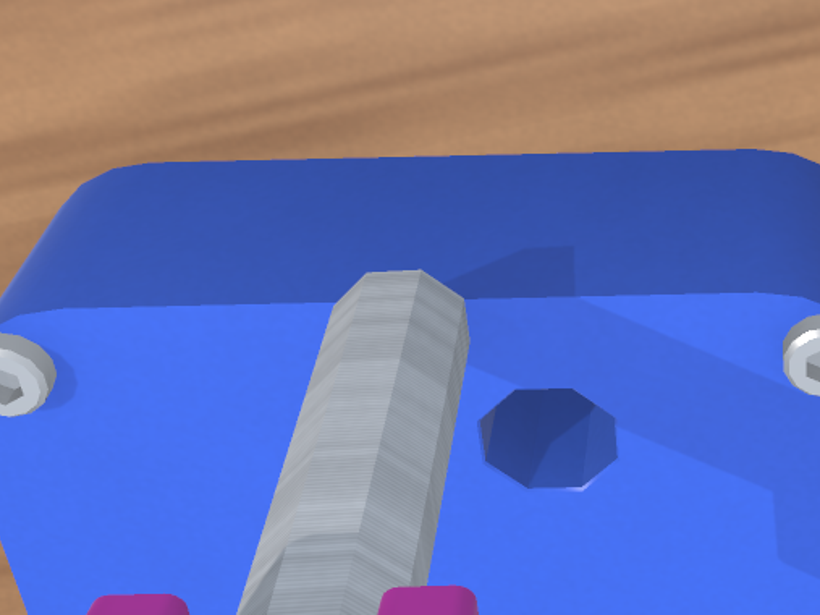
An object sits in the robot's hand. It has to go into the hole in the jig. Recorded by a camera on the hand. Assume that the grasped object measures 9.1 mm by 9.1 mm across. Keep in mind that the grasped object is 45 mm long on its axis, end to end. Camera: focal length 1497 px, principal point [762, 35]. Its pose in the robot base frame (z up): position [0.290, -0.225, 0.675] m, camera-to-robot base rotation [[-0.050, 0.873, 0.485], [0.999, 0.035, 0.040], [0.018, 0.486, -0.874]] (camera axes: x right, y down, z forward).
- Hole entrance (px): [549, 441]
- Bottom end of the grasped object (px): [402, 323]
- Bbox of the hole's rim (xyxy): [480, 390, 616, 490]
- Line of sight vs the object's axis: 38.8°
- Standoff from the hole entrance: 0.44 cm
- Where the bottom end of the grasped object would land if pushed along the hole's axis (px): [414, 284]
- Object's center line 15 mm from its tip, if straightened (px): [355, 482]

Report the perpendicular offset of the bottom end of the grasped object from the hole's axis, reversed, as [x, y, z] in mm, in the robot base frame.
[15.2, 9.6, 0.0]

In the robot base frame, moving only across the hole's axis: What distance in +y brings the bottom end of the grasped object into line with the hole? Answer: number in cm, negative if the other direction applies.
0.96

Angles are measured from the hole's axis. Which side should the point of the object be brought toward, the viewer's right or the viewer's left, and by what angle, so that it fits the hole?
The viewer's right, 1.9°

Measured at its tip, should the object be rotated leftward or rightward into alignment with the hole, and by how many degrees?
Rightward, 1.9°

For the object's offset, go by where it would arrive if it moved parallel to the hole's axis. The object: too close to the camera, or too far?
Too close

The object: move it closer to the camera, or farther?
Farther

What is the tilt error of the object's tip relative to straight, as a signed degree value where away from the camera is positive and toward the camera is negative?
+2.5°

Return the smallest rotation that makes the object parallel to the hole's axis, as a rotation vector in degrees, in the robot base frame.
[2, 2, 0]

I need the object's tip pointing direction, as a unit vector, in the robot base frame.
[0.04, -0.04, -1.00]
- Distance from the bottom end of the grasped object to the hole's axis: 1.80 cm
